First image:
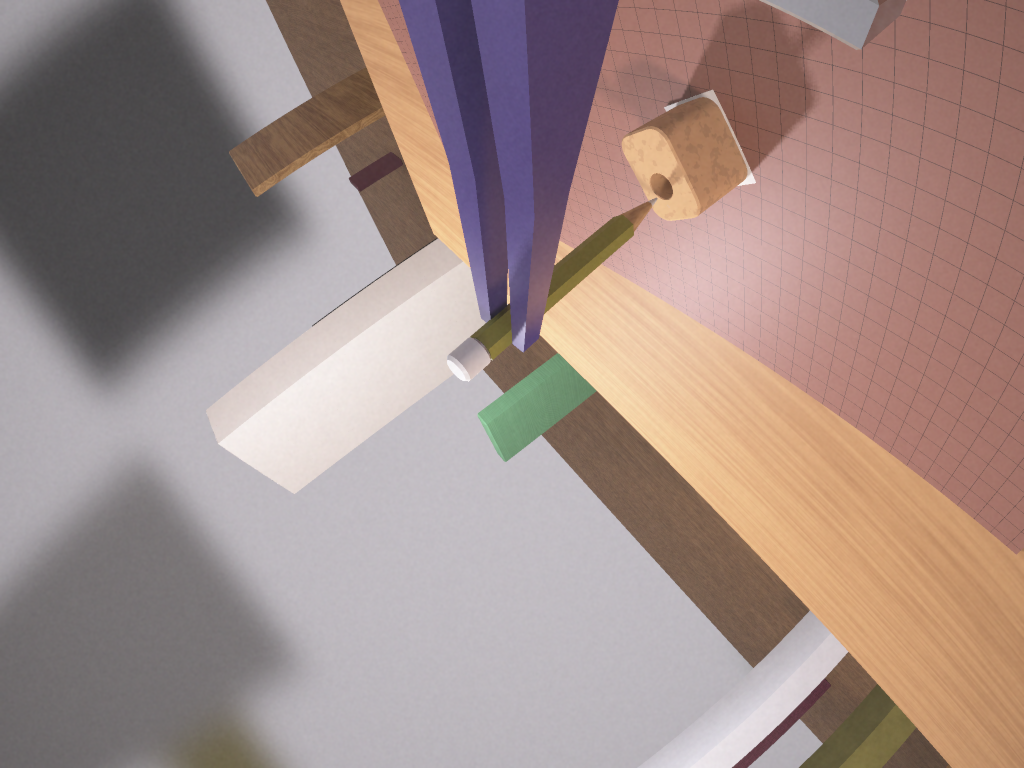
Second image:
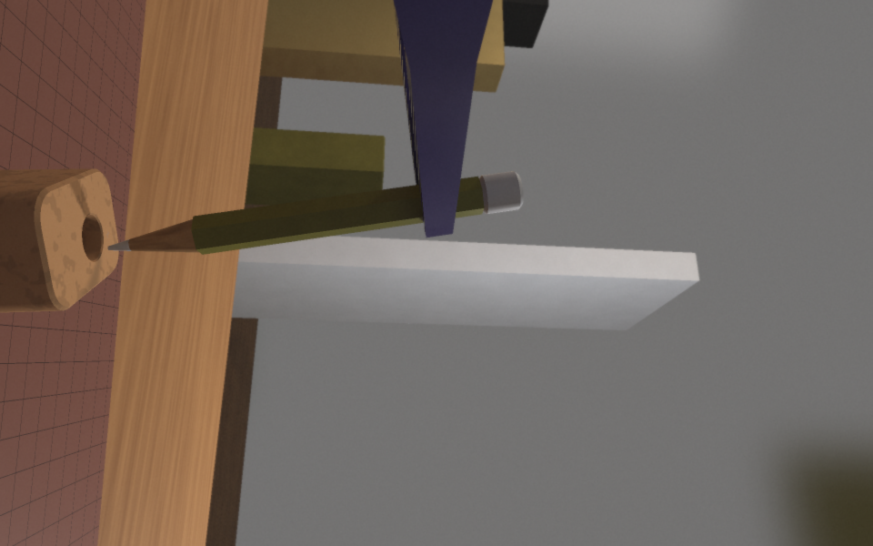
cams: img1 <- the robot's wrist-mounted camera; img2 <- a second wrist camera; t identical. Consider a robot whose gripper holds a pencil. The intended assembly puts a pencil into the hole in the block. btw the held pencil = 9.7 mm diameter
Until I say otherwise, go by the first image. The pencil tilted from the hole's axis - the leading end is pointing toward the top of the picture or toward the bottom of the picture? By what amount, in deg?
Up, 3°

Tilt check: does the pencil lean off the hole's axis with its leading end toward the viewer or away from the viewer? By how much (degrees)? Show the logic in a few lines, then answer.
If it were straight, the pencil would be seen about 52° from end-on
It's seen about 46° from end-on
Its tail end leans 52 - 46 = 6° toward the viewer, so its leading end points away from the viewer
So: Away, 6°

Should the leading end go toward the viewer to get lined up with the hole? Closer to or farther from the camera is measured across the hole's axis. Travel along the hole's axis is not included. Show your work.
The first image: leading end at (656, 198), hole at (661, 186)
The second image: leading end at (108, 248), hole at (93, 237)
Let g be the gap along the axis, d the offset away from the first image's camera, and s the offset downward in the first image
s ≈ 2.7 mm
In the first image it looks 4.0 mm out along the axis: 0.78 g + 0.63 d - 0.01 s = 4.0
In the second image it looks 2.6 mm across the axis (down is positive): 0.87 d - 0.49 s = 2.6
Solving: g = 1.5 mm, d = 4.5 mm
So: Yes

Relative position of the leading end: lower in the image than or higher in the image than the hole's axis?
Lower
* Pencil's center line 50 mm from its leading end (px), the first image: (571, 270)
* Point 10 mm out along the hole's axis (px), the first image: (643, 198)
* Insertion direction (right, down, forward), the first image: [0.76, -0.61, 0.24]
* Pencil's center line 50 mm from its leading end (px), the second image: (316, 218)
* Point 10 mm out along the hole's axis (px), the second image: (137, 236)
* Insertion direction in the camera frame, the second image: [-1.00, 0.03, -0.08]
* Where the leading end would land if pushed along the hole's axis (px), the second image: (102, 248)
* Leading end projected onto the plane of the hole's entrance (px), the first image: (659, 196)

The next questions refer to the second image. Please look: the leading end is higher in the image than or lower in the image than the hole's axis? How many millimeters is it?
Lower, 2.6 mm

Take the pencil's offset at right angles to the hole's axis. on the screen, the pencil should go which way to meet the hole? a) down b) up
b
